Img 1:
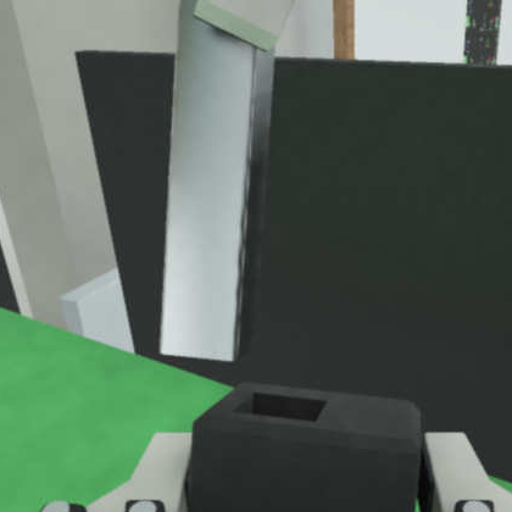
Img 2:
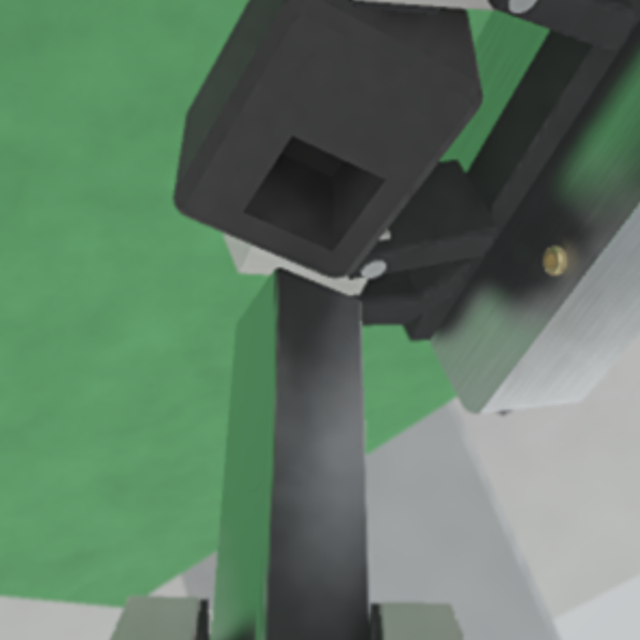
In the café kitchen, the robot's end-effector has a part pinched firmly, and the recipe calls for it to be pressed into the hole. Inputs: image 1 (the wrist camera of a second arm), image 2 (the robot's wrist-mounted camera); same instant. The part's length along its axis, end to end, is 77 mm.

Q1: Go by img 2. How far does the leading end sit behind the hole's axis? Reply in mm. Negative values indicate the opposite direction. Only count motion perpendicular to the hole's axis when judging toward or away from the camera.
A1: 15
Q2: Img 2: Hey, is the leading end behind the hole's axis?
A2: Yes
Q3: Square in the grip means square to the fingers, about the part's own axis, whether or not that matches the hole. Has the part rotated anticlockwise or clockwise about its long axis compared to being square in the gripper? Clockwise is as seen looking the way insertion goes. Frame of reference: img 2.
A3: Clockwise
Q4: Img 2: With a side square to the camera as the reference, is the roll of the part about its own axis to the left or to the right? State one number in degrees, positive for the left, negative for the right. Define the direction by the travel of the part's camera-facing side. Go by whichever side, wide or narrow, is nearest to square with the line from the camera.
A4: -27
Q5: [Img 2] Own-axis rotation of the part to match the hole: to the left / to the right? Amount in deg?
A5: Right, 1°
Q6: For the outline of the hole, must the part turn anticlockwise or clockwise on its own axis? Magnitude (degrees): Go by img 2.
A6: Clockwise, 1°
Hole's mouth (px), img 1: (282, 406)
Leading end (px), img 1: (209, 350)
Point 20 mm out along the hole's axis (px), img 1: (289, 307)
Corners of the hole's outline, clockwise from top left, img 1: (232, 411), (253, 392), (327, 400), (315, 421)
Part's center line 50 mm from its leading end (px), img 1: (225, 88)
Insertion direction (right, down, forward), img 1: [-0.07, 0.99, 0.09]
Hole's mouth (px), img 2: (313, 196)
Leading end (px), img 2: (297, 315)
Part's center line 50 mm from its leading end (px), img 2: (290, 588)
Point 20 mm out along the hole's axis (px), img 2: (312, 282)
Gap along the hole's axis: 11 mm
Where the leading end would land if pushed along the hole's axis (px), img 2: (298, 270)
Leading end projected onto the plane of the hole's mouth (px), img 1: (206, 404)
